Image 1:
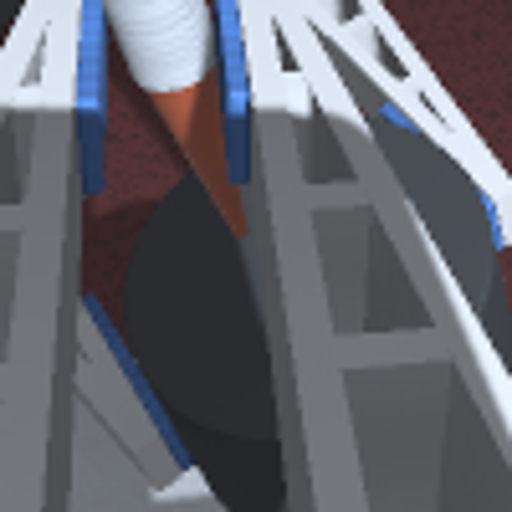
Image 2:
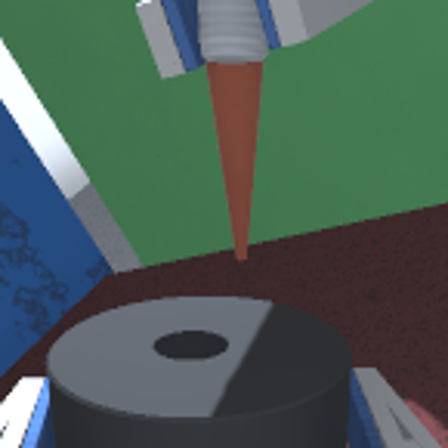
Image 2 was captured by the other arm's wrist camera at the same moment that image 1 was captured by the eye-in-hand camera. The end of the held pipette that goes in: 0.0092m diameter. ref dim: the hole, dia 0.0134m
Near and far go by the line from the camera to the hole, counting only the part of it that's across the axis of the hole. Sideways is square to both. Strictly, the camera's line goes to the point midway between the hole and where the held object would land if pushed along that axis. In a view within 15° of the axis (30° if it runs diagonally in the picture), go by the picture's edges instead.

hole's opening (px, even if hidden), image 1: x=318, y=254
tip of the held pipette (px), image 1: x=241, y=233
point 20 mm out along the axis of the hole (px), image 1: x=286, y=165
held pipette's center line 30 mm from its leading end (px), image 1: x=181, y=75
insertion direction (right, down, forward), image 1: [0.19, 0.73, 0.65]
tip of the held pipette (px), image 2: x=241, y=258
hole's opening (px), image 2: x=191, y=344
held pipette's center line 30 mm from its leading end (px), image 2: x=234, y=74
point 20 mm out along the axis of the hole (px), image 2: x=187, y=235
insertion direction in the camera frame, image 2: [-0.02, 0.91, 0.42]
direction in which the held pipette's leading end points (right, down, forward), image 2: [0.00, 0.91, 0.42]
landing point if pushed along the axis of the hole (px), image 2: x=242, y=340
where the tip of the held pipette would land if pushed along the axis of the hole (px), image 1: x=269, y=298
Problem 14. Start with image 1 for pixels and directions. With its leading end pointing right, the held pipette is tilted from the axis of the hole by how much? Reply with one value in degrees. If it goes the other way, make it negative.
-1
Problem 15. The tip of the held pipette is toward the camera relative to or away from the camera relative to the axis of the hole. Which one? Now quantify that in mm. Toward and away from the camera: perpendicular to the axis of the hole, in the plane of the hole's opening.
toward, 3.6 mm
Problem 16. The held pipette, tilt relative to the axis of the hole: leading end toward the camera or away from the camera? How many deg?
toward, 1°
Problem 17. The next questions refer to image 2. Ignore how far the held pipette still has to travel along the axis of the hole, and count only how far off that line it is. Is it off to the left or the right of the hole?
right
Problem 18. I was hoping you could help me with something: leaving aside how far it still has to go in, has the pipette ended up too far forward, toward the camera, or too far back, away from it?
back
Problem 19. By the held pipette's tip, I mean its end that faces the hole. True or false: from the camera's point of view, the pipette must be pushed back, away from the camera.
False
